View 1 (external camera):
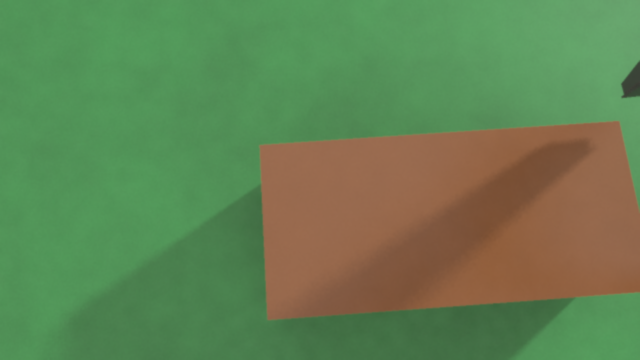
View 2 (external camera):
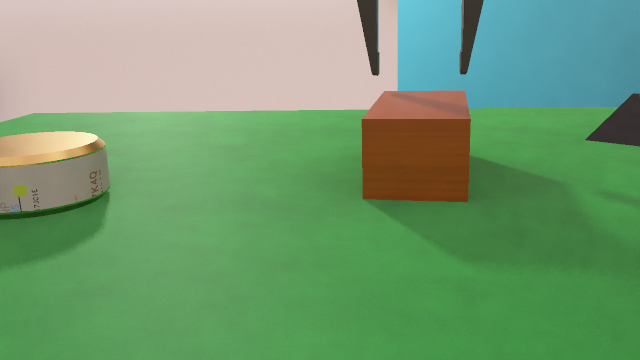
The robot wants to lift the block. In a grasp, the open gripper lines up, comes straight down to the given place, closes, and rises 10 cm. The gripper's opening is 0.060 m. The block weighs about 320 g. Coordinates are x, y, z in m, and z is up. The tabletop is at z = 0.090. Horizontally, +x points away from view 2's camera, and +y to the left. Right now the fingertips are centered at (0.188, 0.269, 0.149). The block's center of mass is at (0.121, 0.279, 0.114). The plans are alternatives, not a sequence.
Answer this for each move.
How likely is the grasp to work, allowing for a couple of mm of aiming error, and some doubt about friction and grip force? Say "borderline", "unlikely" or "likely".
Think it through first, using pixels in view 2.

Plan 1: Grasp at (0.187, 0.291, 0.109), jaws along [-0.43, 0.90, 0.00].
Open fingertips: (355, 132) and (423, 124)
Their height above the table: 0.019 m
Way in: clear.
The fingers overlap it by 0.028 m from their tips.
They meet a corner or a slope.
That's too steep for friction to hold.
Answer: unlikely

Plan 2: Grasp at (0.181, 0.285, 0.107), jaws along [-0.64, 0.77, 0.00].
Open fingertips: (370, 138) and (425, 127)
Their height above the table: 0.017 m
Way in: a finger hits the block at (379, 97).
Answer: unlikely
